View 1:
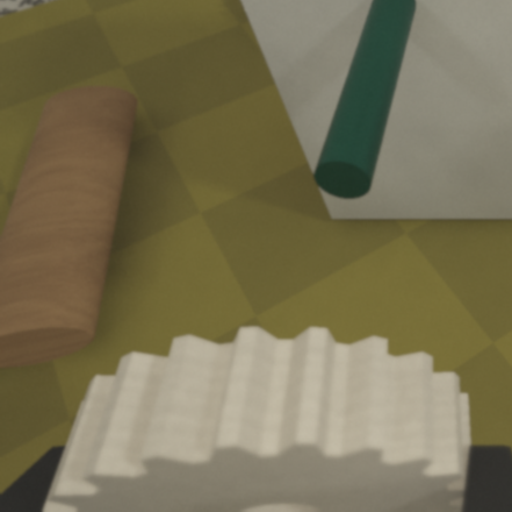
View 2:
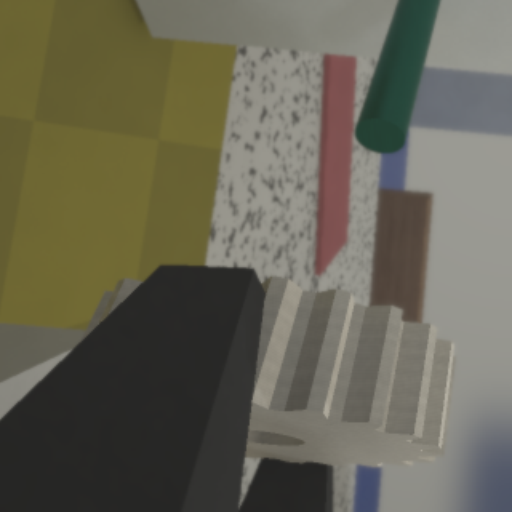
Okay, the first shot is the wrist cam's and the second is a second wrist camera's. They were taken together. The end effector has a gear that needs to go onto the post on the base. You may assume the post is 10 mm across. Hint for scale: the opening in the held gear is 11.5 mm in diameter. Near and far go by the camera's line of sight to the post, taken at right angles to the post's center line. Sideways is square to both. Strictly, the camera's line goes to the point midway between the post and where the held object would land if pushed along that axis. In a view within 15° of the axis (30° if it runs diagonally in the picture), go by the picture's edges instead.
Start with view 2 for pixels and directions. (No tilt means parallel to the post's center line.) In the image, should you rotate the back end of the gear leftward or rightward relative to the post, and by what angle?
Leftward, 2°

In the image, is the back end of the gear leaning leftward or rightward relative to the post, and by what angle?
Rightward, 2°

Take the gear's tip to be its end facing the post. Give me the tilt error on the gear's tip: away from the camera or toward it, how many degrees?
Toward the camera, 8°

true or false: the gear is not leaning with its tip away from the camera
true

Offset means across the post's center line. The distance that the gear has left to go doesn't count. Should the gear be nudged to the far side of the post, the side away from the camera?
No

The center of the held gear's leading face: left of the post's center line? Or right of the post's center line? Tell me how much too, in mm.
Left, 4.3 mm

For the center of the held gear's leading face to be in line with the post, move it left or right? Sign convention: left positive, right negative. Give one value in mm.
-4.3

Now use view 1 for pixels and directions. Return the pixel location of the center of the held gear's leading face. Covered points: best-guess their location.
(292, 416)

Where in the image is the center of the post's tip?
(342, 180)

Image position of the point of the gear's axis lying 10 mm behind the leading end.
(282, 491)

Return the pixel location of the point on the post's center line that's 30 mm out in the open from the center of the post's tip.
(298, 331)

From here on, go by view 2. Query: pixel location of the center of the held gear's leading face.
(289, 337)

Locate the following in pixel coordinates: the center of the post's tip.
(380, 136)

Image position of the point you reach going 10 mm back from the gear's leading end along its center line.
(268, 411)

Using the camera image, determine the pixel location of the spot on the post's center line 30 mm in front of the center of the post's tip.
(340, 273)

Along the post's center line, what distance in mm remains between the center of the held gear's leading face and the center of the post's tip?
40.9 mm

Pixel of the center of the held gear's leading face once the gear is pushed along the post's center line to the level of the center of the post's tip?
(356, 136)

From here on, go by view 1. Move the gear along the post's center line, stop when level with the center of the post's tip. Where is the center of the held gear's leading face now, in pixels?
(352, 197)
